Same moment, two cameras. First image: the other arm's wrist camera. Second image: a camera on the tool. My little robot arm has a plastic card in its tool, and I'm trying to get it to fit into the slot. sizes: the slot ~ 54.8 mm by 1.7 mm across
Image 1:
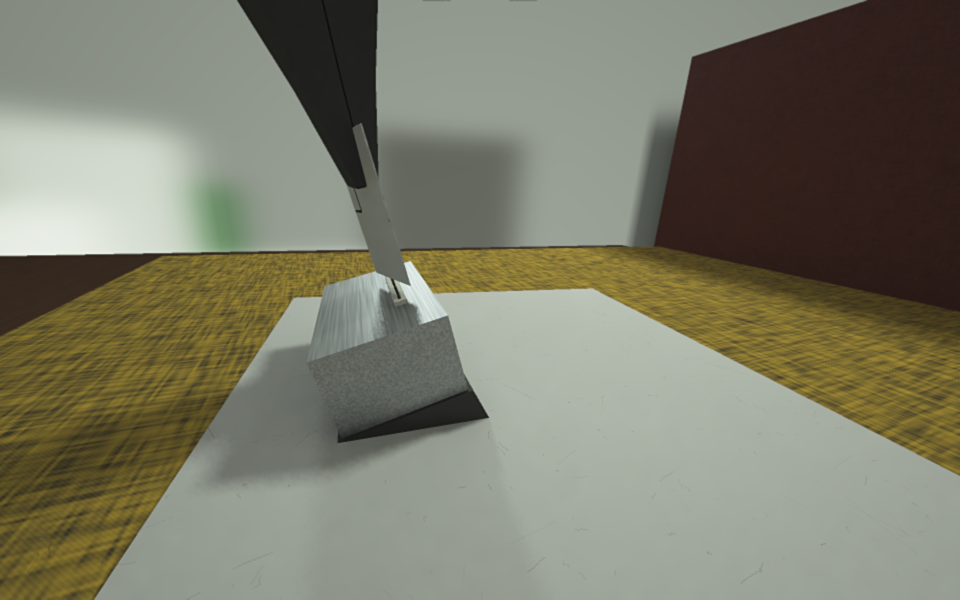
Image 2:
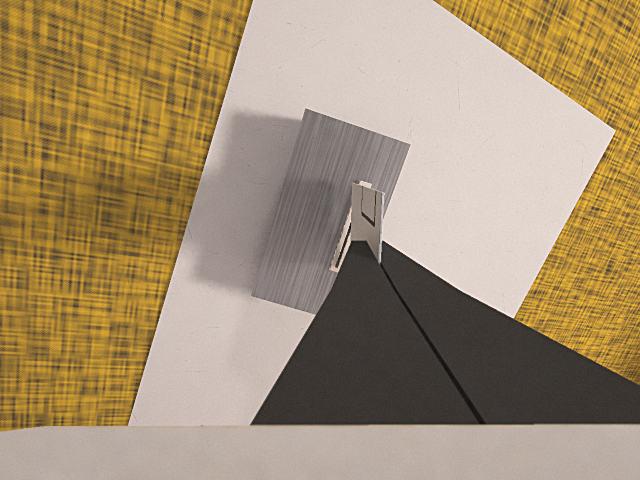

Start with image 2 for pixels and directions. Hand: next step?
Turn the plastic card 17° clockwise, as seen from its back end. Move the plastic card 2 mm toward the bottom of the picture. Then slide it straight in.
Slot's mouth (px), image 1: [394, 285]
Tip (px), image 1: [392, 278]
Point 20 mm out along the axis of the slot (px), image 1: [384, 255]
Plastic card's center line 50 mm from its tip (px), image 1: [366, 199]
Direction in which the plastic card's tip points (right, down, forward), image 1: [0.21, 0.90, 0.38]
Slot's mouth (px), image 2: [349, 228]
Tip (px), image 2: [351, 226]
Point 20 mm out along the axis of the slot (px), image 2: [353, 234]
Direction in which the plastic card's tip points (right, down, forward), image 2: [-0.01, -0.22, 0.98]
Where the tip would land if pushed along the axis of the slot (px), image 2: [350, 225]
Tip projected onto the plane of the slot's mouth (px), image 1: [394, 284]
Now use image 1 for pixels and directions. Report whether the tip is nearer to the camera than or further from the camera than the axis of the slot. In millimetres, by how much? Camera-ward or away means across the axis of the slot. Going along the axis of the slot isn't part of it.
Further, 2 mm
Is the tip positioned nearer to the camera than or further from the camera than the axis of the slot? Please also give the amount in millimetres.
Further, 2 mm
